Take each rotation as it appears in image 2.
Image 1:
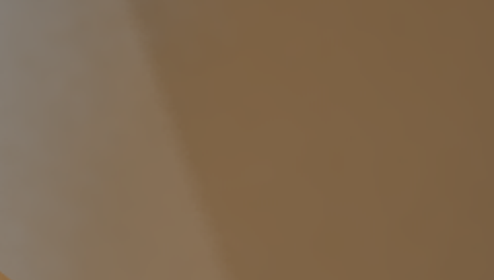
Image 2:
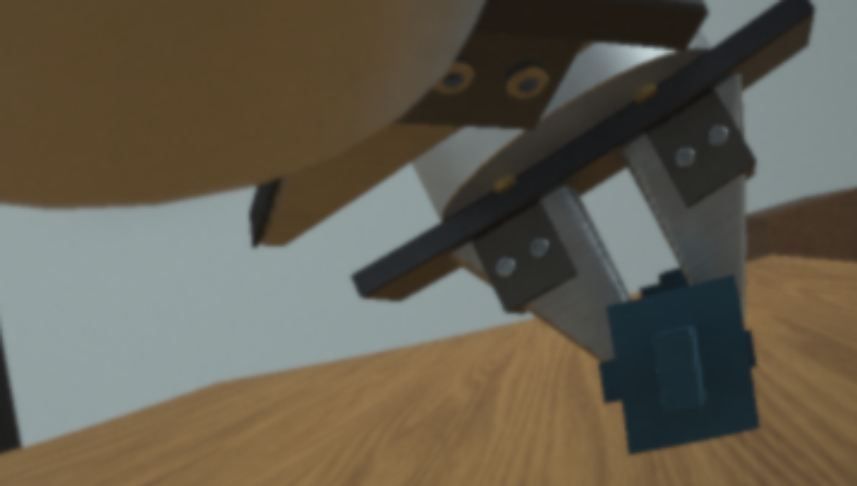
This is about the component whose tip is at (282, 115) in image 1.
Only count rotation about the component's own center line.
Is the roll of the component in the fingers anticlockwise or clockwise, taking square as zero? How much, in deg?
16° clockwise
